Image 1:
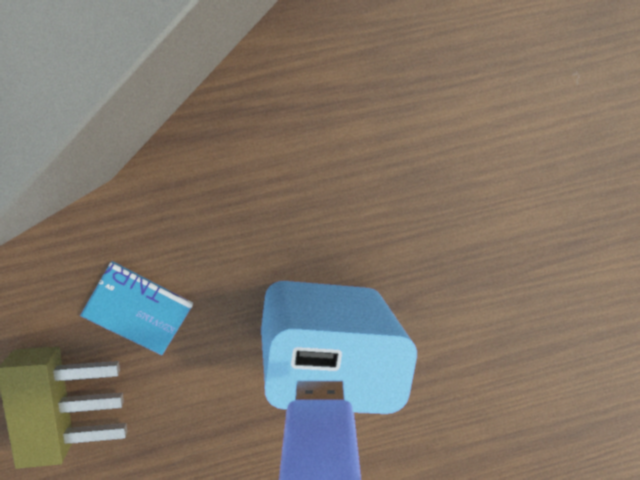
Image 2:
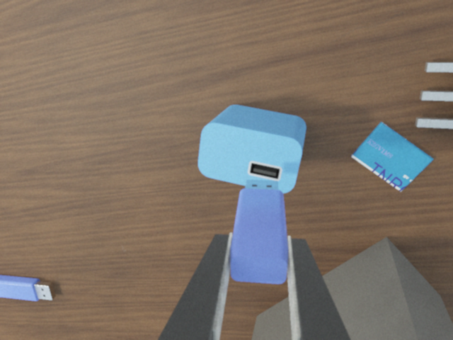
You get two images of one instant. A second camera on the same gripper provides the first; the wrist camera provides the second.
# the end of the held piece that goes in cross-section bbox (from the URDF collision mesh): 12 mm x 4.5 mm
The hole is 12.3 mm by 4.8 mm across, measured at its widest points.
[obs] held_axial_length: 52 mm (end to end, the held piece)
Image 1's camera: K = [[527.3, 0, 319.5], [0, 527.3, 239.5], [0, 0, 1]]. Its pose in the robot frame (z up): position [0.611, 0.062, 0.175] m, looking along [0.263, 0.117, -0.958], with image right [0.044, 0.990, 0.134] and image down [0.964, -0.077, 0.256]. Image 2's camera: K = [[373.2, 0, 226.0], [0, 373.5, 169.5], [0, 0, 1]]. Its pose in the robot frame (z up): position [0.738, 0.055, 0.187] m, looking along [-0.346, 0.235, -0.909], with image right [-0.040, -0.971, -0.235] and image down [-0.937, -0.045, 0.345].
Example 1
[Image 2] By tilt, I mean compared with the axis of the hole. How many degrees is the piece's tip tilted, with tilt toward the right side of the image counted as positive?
-8°

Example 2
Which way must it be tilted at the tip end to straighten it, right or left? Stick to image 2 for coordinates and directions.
right

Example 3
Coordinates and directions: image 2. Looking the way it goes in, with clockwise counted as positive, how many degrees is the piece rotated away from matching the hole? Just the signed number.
-8

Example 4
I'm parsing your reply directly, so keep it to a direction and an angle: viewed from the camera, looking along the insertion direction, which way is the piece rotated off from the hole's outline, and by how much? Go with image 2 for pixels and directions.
counterclockwise 8°
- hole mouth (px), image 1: (316, 359)
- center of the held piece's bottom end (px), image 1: (320, 388)
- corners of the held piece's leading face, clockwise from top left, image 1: (296, 380), (343, 380), (343, 396), (296, 396)
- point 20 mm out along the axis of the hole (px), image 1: (326, 397)
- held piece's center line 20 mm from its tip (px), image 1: (320, 435)
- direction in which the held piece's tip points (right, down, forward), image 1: [0.00, -0.24, 0.97]
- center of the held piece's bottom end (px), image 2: (261, 185)
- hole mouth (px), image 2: (264, 170)
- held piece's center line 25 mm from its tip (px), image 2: (260, 217)
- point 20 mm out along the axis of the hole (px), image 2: (257, 189)
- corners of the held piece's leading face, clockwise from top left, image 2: (246, 179), (278, 180), (277, 191), (246, 189)
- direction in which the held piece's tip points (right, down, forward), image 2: [0.10, -0.37, 0.92]
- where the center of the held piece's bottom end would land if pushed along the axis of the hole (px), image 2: (267, 171)
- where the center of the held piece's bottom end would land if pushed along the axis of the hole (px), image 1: (312, 359)
